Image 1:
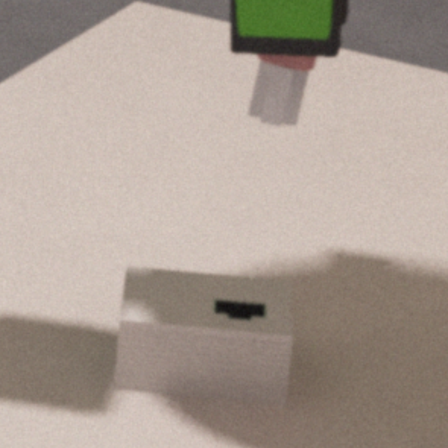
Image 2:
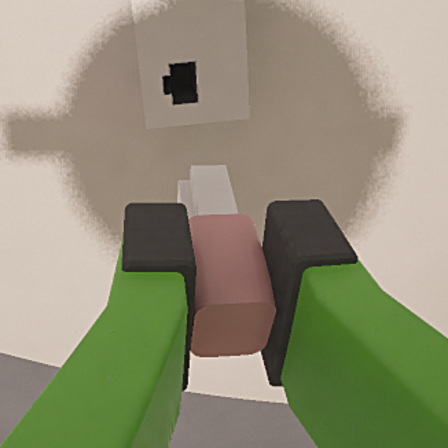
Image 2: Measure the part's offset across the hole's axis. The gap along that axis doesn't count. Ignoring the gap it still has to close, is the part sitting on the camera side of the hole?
No

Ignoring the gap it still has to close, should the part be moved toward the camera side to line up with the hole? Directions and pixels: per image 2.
Yes

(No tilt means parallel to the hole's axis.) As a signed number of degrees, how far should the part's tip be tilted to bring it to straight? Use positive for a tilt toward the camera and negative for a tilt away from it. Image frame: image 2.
-6°

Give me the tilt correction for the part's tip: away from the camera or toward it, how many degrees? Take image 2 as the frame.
Away from the camera, 6°

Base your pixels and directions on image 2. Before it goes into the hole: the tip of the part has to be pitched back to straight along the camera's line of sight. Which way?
Away from the lens

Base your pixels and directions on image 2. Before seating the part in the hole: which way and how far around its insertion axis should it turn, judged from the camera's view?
counterclockwise 6°

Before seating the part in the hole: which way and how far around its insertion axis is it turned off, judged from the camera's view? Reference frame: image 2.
clockwise 6°

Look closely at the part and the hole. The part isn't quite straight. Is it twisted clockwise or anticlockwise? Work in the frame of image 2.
clockwise
